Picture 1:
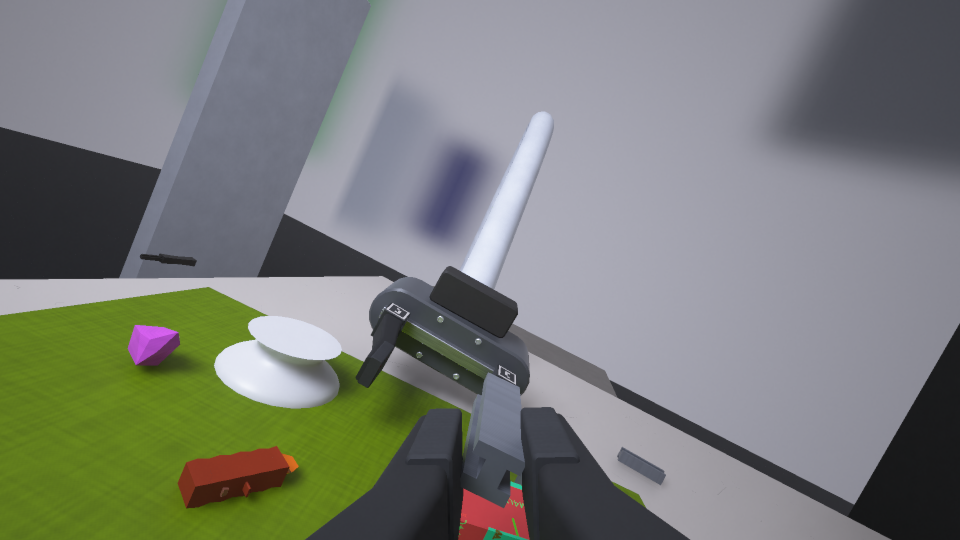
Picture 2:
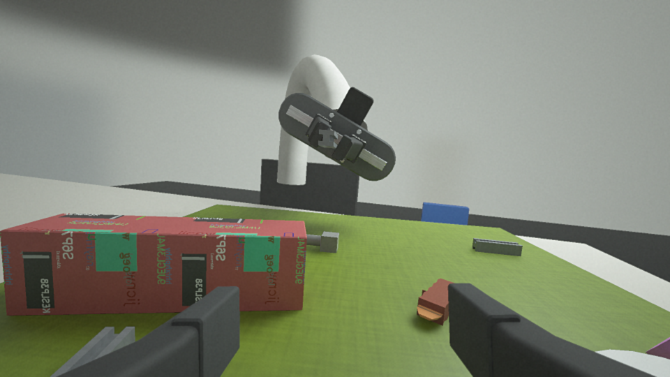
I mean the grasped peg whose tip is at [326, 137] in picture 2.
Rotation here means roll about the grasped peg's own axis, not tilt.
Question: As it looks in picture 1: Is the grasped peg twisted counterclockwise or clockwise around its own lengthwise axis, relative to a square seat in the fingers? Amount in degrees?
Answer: clockwise, 26 degrees
